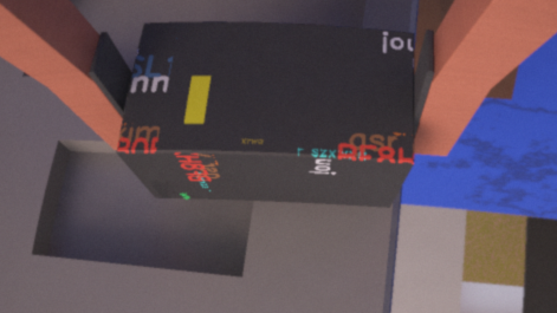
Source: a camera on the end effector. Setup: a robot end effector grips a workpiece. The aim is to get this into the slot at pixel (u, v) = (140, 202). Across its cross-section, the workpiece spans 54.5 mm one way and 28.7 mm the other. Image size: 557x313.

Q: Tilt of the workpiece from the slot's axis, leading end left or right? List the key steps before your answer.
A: Leading end at (275, 143)
20 mm back along its center line: (271, 105)
If it were straight, that would be at (266, 104)
The difference has a component of 4.9 px right
At about 4.93 px/mm, that's 4.9 / 4.93 = 1.0 mm
Its rear end leans asin(1.0 / 20) = 3° that way, so its leading end points left
=> Left

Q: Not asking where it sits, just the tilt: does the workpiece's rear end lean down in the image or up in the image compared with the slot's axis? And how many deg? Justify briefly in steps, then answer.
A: Leading end at (275, 143)
20 mm back along its center line: (271, 105)
If it were straight, that would be at (266, 104)
The difference has a component of 1.8 px down in the image
At about 4.34 px/mm, that's 1.8 / 4.34 = 0.4 mm
Its rear end leans asin(0.4 / 20) = 1° that way, so its leading end points up in the image
=> Down, 1 degree

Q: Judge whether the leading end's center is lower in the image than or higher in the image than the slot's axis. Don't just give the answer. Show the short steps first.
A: Leading end at (275, 143), slot at (140, 202)
Gap along the axis ≈ 4.2 mm
Pushed straight in, it lands at (277, 150)
Its miss has a component of 50.0 px up in the image
Scale that way ≈ 3.88 px/mm
Offset = 50.0 / 3.88 = 12.9 mm
=> Higher

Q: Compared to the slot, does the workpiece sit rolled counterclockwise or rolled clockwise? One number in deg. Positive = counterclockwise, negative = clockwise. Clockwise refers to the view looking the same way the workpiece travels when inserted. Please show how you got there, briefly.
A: Across its leading end, its midline runs from (165, 141) to (389, 150)
Matched to the slot, that would run from (167, 134) to (388, 158)
So it's rolled about 4° counterclockwise
=> 4

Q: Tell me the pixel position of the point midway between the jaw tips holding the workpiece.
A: (275, 129)

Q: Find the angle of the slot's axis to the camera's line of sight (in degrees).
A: 27 degrees

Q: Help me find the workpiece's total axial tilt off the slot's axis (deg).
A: 3 degrees
